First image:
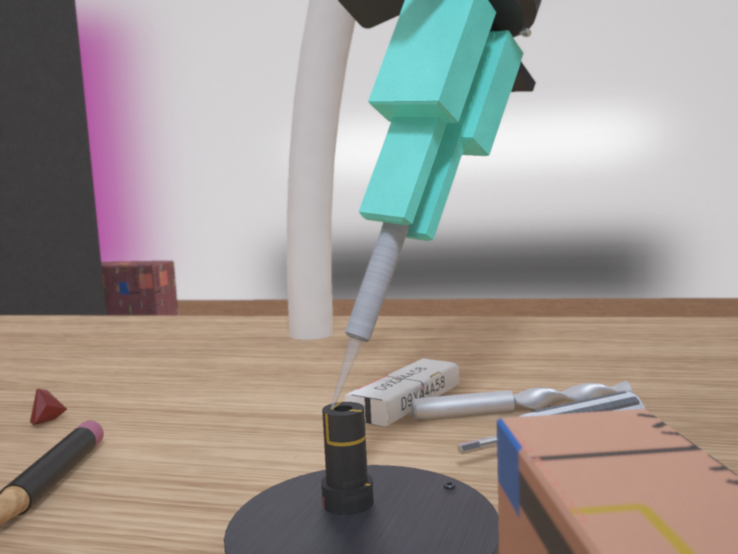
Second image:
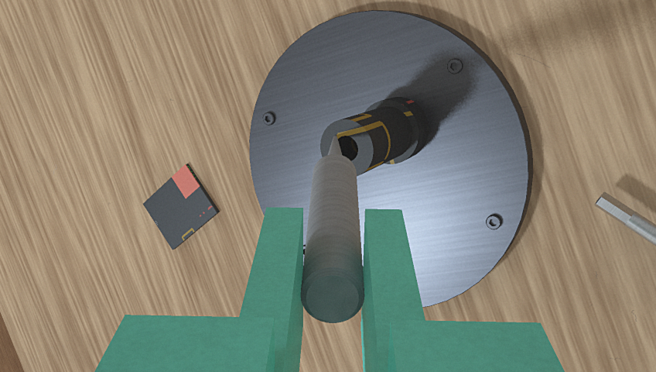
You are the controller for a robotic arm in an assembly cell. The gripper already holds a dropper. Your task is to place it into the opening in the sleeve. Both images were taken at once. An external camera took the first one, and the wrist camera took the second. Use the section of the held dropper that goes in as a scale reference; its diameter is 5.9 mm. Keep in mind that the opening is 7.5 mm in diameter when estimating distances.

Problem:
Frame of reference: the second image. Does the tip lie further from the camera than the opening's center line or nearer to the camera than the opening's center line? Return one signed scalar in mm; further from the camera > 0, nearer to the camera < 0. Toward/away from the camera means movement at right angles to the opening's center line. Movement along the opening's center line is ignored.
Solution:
1.9

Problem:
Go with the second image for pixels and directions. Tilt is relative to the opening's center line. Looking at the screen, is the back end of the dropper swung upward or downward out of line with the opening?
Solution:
downward

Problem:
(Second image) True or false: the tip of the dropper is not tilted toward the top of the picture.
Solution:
False

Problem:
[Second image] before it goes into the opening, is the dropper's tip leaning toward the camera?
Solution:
no

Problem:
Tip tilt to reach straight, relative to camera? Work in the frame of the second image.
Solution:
22.7° toward the camera.

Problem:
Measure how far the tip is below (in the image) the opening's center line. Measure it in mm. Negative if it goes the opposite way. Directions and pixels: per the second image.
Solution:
-4.0

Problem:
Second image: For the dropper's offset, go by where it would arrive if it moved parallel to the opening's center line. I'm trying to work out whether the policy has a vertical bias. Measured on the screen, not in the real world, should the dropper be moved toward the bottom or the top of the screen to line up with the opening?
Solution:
Bottom

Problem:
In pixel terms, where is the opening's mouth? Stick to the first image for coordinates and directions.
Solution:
[343, 408]

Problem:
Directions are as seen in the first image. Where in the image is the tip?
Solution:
[332, 408]

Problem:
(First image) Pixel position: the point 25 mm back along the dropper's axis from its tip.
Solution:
[353, 348]

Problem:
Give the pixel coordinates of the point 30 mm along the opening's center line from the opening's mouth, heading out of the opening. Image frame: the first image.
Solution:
[339, 334]

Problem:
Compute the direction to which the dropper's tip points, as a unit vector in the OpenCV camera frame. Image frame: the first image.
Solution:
[-0.33, 0.93, -0.16]

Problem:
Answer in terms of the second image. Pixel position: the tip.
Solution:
[335, 137]

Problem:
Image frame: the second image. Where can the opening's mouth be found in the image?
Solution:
[346, 148]

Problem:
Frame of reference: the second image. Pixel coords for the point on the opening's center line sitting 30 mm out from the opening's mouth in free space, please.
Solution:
[291, 169]

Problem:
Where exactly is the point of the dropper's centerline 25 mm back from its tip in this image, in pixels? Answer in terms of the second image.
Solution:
[334, 167]

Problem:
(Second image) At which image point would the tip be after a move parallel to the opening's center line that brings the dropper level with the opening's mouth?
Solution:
[335, 137]

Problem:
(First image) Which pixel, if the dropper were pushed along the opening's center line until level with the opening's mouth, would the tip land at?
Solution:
[332, 409]

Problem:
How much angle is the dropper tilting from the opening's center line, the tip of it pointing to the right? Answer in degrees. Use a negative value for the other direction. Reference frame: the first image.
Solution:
-22.7

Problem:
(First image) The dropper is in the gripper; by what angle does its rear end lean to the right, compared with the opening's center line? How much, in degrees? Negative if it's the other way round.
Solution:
22.7
